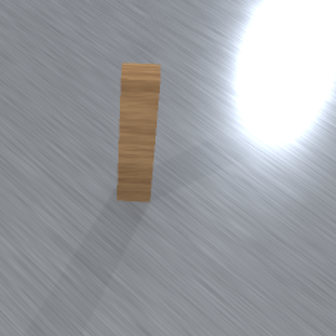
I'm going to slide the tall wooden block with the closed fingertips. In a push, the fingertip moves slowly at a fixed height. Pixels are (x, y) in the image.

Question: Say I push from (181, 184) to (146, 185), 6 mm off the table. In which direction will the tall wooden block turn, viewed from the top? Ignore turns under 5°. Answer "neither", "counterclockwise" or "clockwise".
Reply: neither
